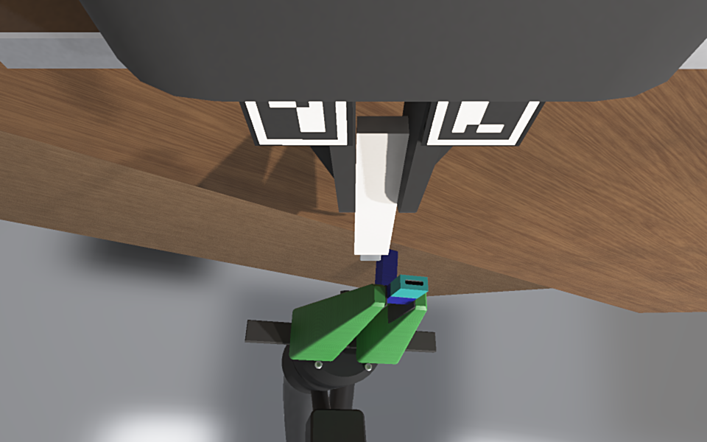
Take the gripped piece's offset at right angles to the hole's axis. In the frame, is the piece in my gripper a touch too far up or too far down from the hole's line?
up
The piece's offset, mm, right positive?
-24.8 mm
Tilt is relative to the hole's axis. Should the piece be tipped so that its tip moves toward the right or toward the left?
Its tip should move toward the left.
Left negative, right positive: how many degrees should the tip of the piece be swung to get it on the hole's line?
-14.7°
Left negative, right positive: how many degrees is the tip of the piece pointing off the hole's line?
14.7°
